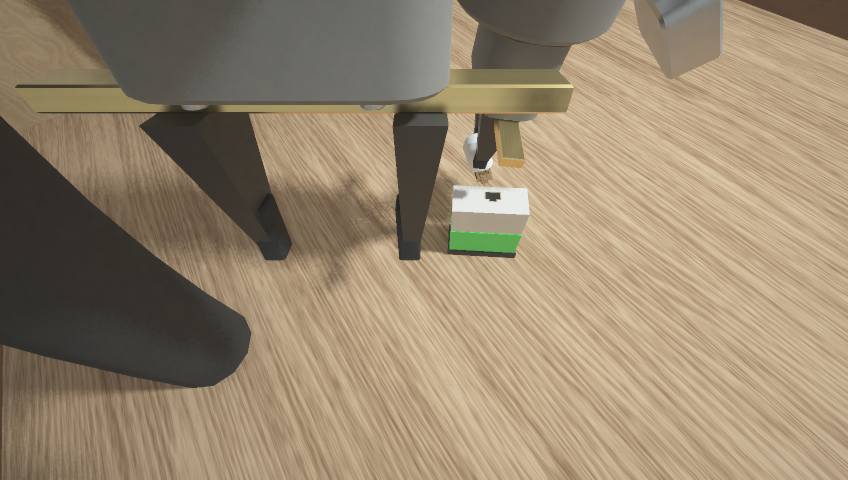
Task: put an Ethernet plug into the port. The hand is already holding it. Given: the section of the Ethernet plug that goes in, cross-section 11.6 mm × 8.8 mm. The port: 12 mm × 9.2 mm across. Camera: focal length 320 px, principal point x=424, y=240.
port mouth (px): x=492, y=195
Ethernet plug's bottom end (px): x=484, y=177
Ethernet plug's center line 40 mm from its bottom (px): x=473, y=139
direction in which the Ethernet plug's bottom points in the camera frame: [0.33, 0.50, 0.80]
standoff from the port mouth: 21 mm
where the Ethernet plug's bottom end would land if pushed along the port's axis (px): x=481, y=195
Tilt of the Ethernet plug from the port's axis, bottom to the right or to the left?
right
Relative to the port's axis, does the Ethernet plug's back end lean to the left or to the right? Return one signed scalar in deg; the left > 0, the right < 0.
17
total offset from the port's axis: 9 mm
